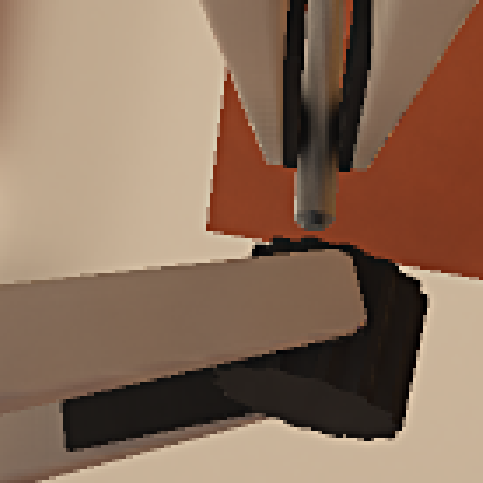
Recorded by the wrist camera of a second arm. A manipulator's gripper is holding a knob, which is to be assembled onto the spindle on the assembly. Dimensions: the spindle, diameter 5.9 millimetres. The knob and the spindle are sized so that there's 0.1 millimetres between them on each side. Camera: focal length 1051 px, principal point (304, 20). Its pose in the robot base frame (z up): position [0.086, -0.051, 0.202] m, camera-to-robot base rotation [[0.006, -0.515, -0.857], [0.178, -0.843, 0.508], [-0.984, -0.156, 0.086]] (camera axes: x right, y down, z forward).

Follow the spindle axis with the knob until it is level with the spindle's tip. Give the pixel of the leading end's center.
(340, 235)

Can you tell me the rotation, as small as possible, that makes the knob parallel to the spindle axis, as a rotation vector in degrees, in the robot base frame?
[12, 0, -4]

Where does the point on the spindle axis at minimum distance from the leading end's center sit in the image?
(311, 271)

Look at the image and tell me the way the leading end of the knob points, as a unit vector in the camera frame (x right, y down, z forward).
[0.26, -0.79, 0.55]

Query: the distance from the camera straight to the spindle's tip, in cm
15.0 cm

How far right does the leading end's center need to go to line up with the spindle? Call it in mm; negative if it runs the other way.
-3.7

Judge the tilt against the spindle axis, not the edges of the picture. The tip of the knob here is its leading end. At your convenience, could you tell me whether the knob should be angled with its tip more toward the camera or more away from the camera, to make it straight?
Toward

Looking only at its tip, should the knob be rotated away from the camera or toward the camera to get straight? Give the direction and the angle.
Toward the camera, 3.9°

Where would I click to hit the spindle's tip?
(314, 227)

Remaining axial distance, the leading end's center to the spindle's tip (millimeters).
6.3 mm

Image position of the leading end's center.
(338, 278)

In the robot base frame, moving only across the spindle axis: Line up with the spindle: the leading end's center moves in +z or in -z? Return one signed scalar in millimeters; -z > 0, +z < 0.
-3.7

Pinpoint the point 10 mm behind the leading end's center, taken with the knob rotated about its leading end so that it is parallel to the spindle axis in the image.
(335, 352)

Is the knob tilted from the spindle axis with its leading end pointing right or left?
right

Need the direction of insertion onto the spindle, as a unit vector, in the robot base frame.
[0.00, 0.99, 0.12]

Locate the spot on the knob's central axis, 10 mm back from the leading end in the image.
(320, 348)

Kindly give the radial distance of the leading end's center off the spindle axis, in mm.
4.4
